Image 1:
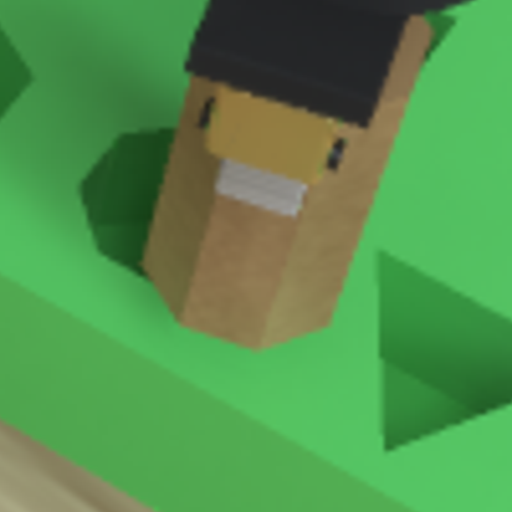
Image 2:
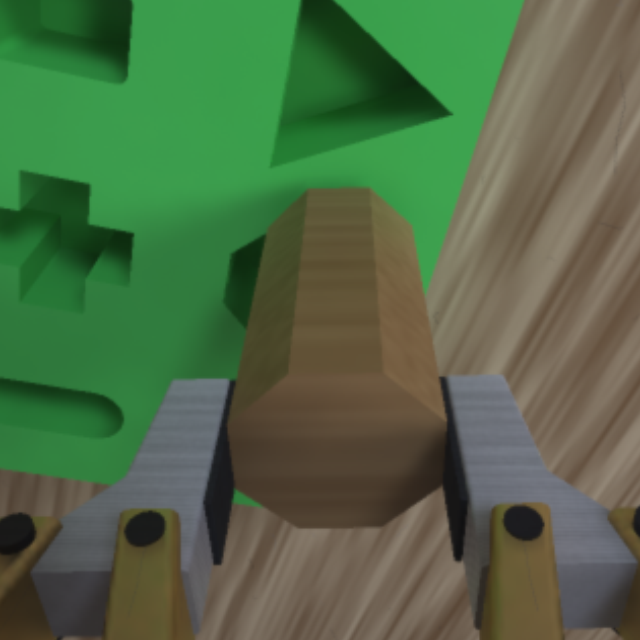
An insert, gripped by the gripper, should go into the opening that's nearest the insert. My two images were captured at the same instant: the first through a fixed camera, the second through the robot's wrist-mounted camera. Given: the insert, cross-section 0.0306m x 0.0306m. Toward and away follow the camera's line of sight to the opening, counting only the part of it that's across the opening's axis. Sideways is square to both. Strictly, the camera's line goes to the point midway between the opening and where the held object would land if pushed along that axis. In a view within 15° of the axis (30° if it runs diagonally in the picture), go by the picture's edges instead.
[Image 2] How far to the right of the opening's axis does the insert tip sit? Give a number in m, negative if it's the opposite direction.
+0.009
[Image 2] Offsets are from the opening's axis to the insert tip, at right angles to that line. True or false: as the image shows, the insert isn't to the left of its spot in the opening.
True
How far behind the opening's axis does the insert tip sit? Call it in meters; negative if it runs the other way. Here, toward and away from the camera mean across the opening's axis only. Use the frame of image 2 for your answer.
-0.013
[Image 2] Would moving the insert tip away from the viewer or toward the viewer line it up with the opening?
Away
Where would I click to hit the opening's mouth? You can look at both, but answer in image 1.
(184, 207)
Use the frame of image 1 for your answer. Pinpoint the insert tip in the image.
(245, 265)
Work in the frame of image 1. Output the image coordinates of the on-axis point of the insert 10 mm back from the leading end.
(256, 229)
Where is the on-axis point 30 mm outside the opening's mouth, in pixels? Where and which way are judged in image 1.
(216, 94)
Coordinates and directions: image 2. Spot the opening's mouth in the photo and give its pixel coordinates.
(297, 291)
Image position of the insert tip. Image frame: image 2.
(340, 252)
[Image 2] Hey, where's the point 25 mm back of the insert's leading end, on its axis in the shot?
(339, 318)
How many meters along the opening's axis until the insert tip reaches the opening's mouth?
0.004 m
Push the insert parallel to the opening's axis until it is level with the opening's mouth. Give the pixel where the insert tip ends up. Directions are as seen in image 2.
(340, 243)
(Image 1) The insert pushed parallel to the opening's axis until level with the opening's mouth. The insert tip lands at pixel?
(241, 279)
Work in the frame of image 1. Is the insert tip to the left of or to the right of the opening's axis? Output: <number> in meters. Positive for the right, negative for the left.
+0.012
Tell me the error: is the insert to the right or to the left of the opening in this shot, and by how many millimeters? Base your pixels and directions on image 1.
To the right, 12 millimeters
